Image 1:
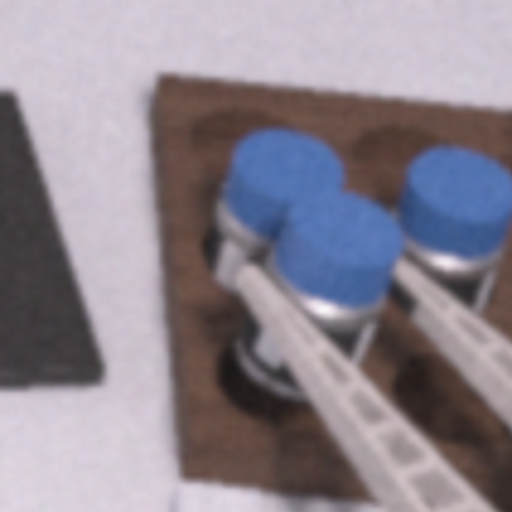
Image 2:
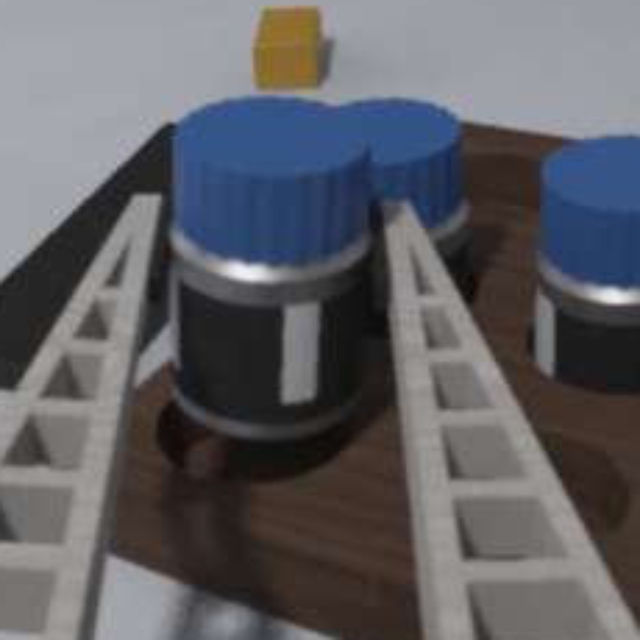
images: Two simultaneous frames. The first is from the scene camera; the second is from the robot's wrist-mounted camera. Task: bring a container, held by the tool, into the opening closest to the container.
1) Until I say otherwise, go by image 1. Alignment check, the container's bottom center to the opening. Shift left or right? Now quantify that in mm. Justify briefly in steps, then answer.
Bottom at [292, 364], opening at [278, 381]
Gap along the axis ≈ 5.3 mm
Pushed straight in, it lands at [287, 381]
Its miss has a component of 8.1 px right
Scale that way ≈ 4.56 px/mm
Offset = 8.1 / 4.56 = 1.8 mm
Answer: Left, 1.8 mm
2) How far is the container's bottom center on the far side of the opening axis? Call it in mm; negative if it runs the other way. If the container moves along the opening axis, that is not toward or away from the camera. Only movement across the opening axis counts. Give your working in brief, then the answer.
Image 1: bottom at [292, 364], opening at [278, 381]
Image 2: bottom at [266, 393], opening at [257, 421]
Let g be the gap along the axis, d the offset away from image 1's camera, and s the offset to the right in image 1
s ≈ 1.8 mm
In image 1 it looks 4.4 mm out along the axis: 0.73 g + 0.68 d = 4.4
In image 2 it looks 1.7 mm across the axis (right is positive): 0.8 d + 0.61 s = 1.7
Solving: g = 5.3 mm, d = 0.8 mm
Answer: 0.8
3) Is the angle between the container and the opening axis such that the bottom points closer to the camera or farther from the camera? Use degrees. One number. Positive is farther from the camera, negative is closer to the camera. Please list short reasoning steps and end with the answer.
If it were straight, the container would be seen about 47° from end-on
It's seen about 52° from end-on
Its back end leans 52 - 47 = 5° farther from the camera, so its bottom points closer to the camera
Answer: -5
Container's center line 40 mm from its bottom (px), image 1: [347, 227]
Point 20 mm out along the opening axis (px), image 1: [298, 317]
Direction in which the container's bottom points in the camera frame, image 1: [-0.20, 0.78, 0.59]
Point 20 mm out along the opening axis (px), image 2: [244, 302]
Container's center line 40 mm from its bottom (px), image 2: [273, 133]
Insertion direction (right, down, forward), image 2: [0.09, 0.94, 0.34]
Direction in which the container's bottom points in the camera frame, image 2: [-0.02, 0.94, 0.34]
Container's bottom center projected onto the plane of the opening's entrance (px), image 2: [269, 423]
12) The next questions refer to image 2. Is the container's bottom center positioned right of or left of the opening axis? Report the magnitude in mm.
Right, 1.7 mm
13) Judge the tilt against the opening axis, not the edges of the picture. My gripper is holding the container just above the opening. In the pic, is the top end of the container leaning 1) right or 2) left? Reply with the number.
1
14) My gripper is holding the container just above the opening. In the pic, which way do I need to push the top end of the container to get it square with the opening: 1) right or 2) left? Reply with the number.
2
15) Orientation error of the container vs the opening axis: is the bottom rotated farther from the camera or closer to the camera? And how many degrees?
0°
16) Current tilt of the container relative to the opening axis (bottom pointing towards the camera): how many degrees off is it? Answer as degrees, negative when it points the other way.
0
